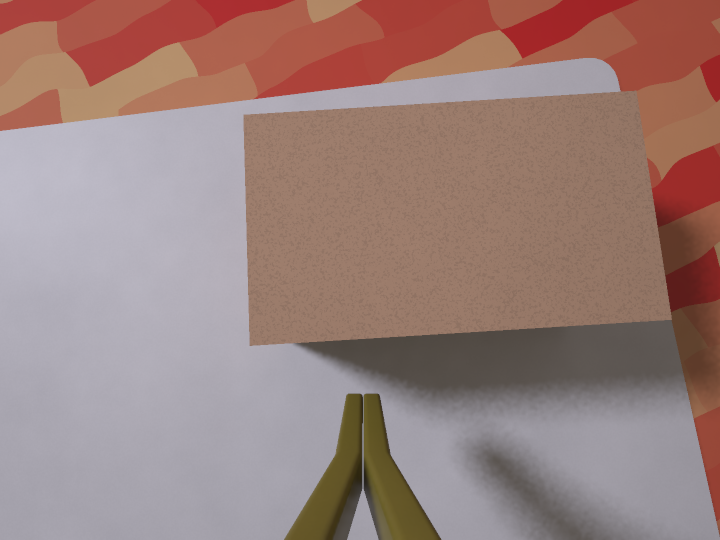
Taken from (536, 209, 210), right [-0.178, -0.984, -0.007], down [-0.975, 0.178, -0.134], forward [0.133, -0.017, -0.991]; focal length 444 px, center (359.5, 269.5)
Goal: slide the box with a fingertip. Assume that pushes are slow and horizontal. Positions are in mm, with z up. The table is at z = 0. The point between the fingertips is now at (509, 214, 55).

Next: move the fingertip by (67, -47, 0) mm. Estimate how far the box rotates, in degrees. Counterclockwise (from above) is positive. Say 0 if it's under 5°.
0
